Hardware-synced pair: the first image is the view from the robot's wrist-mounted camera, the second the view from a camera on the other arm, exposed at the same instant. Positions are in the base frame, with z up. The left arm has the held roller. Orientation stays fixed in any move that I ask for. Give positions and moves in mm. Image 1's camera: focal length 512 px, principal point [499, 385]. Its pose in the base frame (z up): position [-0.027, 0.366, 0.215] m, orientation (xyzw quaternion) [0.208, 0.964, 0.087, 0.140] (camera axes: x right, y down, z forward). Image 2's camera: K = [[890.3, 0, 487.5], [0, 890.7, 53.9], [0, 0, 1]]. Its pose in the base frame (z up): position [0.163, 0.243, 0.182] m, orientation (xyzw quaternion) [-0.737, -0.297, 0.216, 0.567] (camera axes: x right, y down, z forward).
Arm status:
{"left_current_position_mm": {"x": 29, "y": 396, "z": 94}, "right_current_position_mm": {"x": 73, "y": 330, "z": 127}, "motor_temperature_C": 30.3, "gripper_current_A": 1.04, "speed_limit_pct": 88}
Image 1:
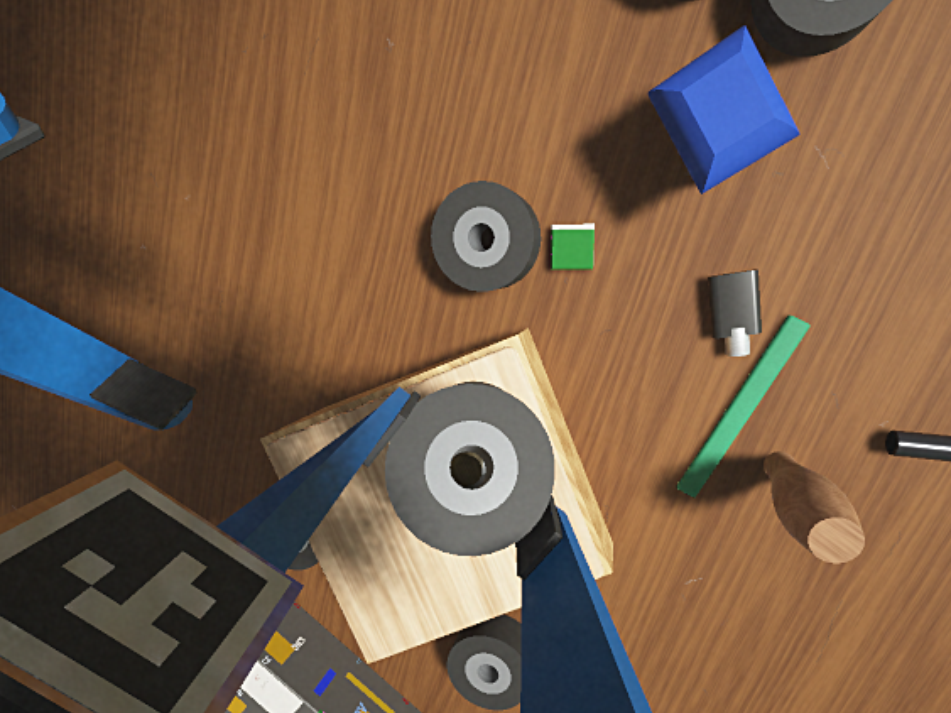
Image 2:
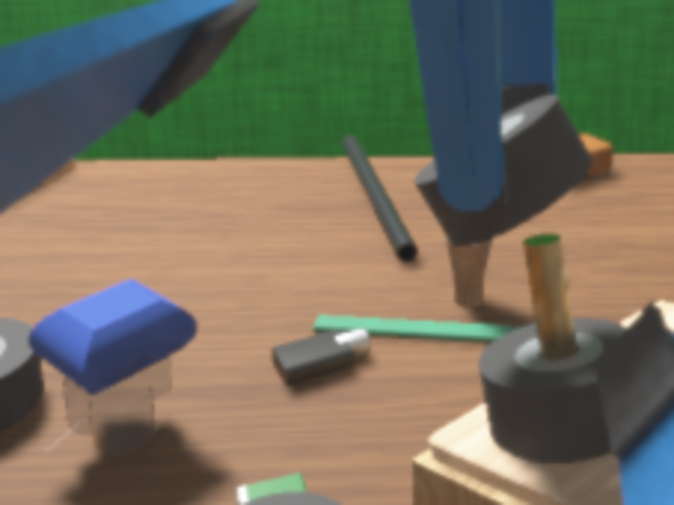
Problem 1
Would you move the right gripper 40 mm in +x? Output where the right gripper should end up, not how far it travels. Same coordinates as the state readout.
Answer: {"x": 113, "y": 330, "z": 127}
